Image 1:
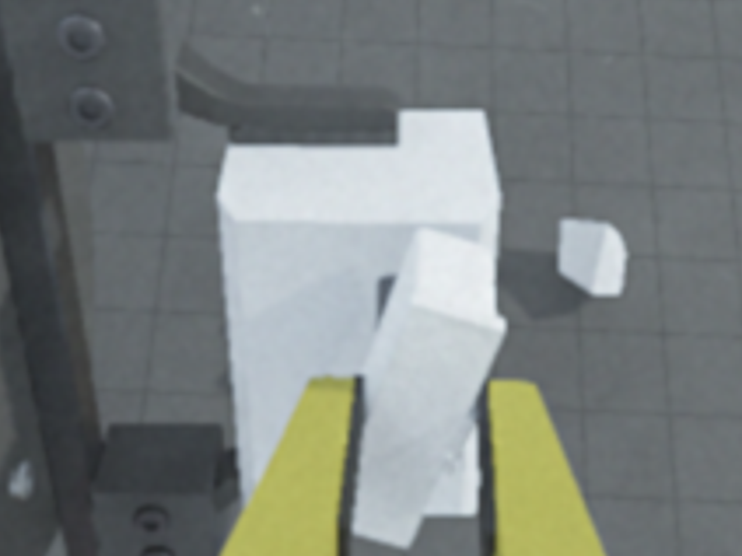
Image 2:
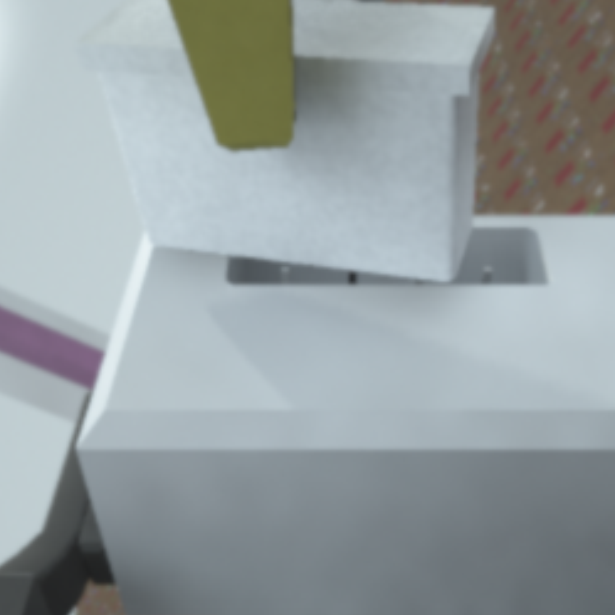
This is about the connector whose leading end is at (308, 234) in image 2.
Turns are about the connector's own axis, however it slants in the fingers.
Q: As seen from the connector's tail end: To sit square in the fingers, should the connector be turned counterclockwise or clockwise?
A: Counterclockwise
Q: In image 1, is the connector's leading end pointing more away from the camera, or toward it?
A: Away
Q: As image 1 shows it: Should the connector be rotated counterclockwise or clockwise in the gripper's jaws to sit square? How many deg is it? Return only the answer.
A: Counterclockwise, 17 deg
